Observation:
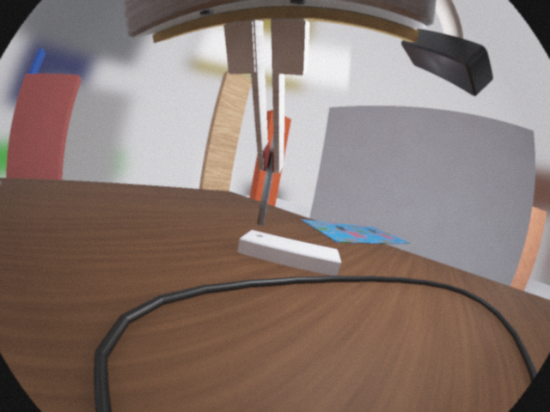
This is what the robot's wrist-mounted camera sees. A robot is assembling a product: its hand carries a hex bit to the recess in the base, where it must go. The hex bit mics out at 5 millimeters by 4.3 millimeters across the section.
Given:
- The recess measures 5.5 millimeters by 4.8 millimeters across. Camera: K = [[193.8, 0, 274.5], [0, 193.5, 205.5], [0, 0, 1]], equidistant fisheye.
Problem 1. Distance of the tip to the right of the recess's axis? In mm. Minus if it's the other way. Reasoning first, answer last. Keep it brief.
Tip at [260, 225], recess at [259, 235]
Gap along the axis ≈ 7.4 mm
Pushed straight in, it lands at [258, 235]
Its miss has a component of 0.8 px left
Scale that way ≈ 1.51 px/mm
Offset = 0.8 / 1.51 = 0.5 mm
Answer: -0.5
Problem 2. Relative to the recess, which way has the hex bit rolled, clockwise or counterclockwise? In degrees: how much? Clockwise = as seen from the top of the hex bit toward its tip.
Can't tell exactly from this view: probably between 52° clockwise and 9° counterclockwise. A closer look or another angle would help.
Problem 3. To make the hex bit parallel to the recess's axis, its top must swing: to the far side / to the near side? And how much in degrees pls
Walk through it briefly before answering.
If it were straight, the hex bit would be seen about 75° from end-on
It's seen about 78° from end-on
Its top leans 78 - 75 = 3° to the far side, so its tip points to the near side
Answer: Near side, 3°
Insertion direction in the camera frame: [-0.18, 0.97, 0.14]
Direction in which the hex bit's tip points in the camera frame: [-0.18, 0.98, 0.11]
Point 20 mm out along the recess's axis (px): [264, 206]
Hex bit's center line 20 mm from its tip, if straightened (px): [265, 194]
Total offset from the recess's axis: 0.6 mm
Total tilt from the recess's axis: 2°
